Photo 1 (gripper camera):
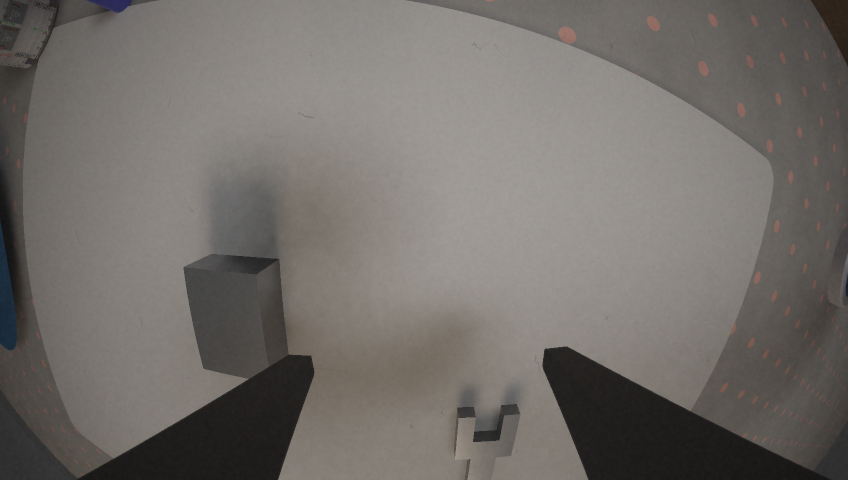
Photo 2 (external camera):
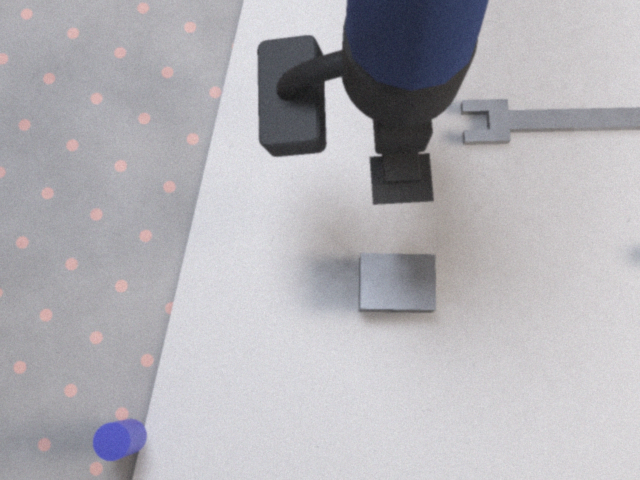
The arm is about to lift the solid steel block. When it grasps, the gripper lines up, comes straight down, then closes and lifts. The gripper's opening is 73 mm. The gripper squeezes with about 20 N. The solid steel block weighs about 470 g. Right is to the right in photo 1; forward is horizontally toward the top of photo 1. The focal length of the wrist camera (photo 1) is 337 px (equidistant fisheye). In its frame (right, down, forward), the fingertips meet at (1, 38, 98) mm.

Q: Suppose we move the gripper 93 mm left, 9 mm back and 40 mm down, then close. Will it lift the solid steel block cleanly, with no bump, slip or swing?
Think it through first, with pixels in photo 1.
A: Open fingertips: (176, 317) and (299, 325)
Their height above the table: 22 mm
Way in: clear.
The fingers overlap it by 4 mm from their tips.
Width at the pads: 42 mm
Once gripped, the pads press on it about 5° from head-on.
Weight: about 470 g
Center of mass: (237, 316), 1 mm horizontally from the middle of where it's gripped
The pads can hold that.
Answer: Yes.

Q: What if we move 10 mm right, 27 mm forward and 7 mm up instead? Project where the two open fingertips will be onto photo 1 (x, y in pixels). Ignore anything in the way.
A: (327, 294) and (593, 283)

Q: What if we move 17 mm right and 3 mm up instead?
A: (364, 371) and (593, 355)
